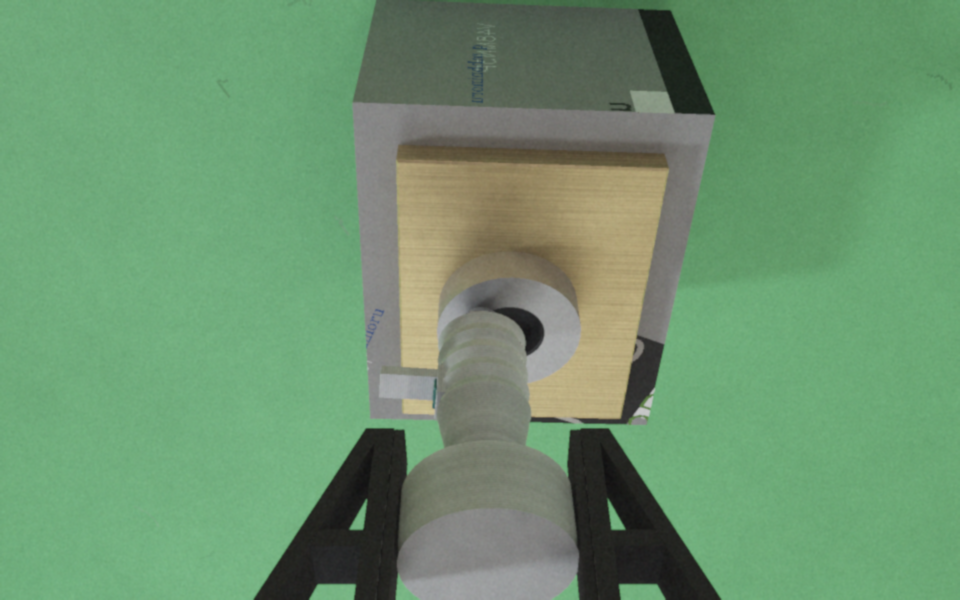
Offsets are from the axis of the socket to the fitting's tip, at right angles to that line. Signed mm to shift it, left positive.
-4.3 mm
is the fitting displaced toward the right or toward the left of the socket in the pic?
toward the left
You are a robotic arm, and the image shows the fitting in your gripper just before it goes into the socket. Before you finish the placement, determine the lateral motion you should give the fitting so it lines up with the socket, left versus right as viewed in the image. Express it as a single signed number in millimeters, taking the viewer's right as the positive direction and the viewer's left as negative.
+4.3 mm
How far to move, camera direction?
4.1 mm away from the camera.
